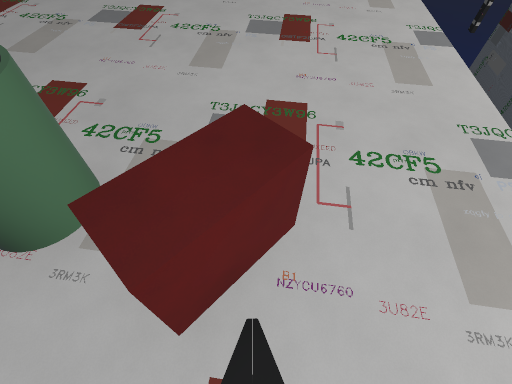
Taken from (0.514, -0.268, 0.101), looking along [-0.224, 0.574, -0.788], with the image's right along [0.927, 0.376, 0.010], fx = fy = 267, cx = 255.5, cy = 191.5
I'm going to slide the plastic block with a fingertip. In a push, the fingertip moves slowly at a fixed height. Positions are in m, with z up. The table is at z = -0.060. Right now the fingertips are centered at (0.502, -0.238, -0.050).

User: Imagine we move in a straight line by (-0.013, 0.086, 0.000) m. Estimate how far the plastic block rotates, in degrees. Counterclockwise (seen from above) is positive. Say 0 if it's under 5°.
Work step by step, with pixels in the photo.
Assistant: The push goes from (252, 322) to (281, 193).
In the photo, it goes mostly up.
The center of mass is at (212, 217). Projected to the push's height, it's at (217, 241).
The push's line passes right of the center of mass.
Pushing up, right of the center of mass, turns it counterclockwise.
Answer: 17

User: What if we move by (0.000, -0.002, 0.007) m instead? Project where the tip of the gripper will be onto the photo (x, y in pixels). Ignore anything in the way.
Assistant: (251, 322)

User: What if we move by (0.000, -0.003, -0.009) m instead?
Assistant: (250, 331)

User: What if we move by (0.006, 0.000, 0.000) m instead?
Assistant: (262, 326)
